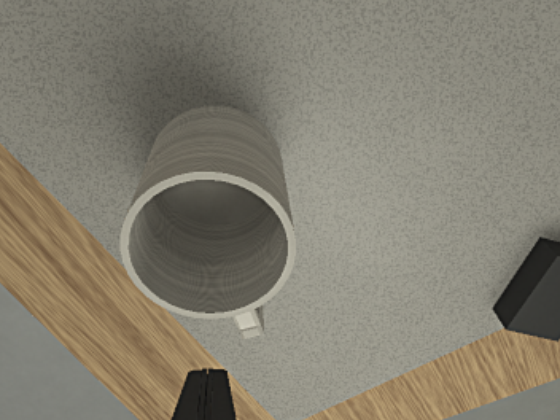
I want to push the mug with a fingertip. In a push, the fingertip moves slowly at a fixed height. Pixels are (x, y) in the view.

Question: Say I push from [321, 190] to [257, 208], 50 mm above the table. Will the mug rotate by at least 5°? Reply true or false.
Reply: false

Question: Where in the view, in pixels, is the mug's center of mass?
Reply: [217, 209]

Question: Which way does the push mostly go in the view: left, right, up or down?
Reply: left
